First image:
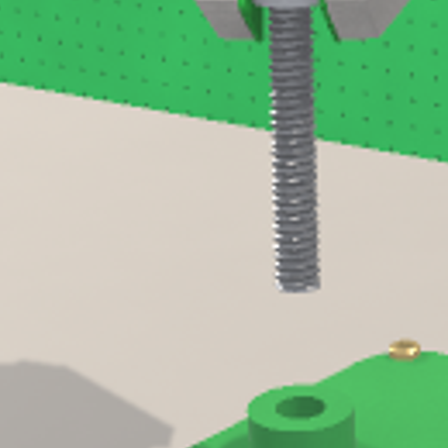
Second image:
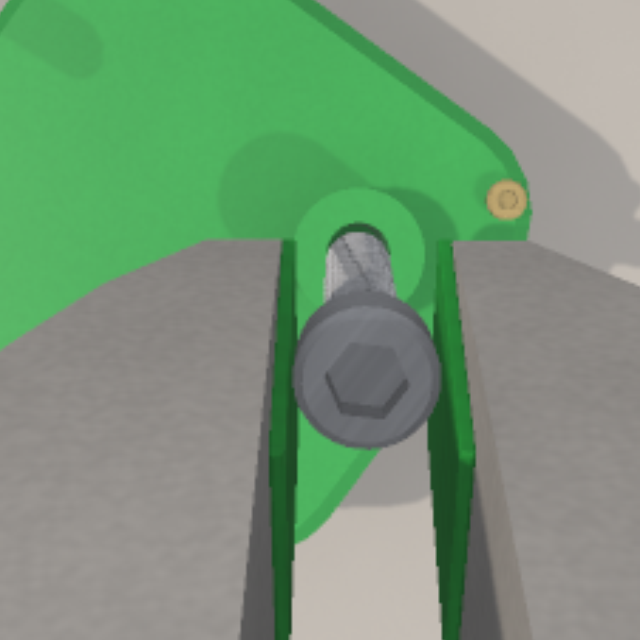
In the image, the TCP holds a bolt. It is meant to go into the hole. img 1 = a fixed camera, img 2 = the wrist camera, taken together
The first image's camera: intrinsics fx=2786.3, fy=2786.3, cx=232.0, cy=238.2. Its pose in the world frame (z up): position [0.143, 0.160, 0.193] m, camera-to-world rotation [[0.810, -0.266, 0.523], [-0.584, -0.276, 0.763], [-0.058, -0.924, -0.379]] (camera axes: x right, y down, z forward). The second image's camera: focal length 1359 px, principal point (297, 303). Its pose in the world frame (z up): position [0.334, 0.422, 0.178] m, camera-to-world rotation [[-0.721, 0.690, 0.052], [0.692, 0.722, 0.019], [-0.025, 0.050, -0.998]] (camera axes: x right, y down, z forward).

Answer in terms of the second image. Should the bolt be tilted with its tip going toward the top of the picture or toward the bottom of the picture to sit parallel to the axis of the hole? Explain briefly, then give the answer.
Tip at (357, 262)
30 mm back along its center line: (363, 335)
If it were straight, that would be at (365, 270)
The difference has a component of 64.9 px toward the bottom of the picture
At about 14.03 px/mm, that's 64.9 / 14.03 = 4.6 mm
Its tail end leans asin(4.6 / 30) = 9° that way, so its tip points toward the top of the picture
Answer: down

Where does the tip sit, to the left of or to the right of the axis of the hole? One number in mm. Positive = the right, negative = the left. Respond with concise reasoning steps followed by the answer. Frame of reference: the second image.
Tip at (357, 262), hole at (358, 254)
Gap along the axis ≈ 16.8 mm
Pushed straight in, it lands at (354, 259)
Its miss has a component of 3.8 px to the left
Scale that way ≈ 9.5 px/mm
Offset = 3.8 / 9.5 = 0.4 mm
Answer: -0.4

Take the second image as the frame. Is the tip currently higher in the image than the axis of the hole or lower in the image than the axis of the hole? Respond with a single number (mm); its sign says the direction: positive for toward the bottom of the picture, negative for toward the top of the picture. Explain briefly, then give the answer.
Tip at (357, 262), hole at (358, 254)
Gap along the axis ≈ 16.8 mm
Pushed straight in, it lands at (354, 259)
Its miss has a component of 4.5 px toward the bottom of the picture
Scale that way ≈ 9.5 px/mm
Offset = 4.5 / 9.5 = 0.5 mm
Answer: 0.5

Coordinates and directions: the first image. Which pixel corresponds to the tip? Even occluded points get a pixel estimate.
(297, 287)

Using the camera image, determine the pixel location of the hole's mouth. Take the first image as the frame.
(300, 407)

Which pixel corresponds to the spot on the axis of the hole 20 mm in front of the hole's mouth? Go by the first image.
(292, 266)

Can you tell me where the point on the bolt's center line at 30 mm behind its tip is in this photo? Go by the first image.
(291, 56)

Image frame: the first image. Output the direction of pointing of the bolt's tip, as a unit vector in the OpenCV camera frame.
[0.03, 0.97, 0.23]

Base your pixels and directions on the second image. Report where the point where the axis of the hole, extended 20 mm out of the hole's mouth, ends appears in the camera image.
(362, 257)

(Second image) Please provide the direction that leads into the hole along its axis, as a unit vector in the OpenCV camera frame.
[0.02, -0.05, 1.00]

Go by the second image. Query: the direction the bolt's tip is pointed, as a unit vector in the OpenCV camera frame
[0.03, -0.20, 0.98]

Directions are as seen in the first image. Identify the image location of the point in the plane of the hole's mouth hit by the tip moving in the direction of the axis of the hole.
(304, 405)

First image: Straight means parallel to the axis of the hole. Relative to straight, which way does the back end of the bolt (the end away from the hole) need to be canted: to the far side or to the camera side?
Camera side

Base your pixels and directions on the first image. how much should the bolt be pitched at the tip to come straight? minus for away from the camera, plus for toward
-9°
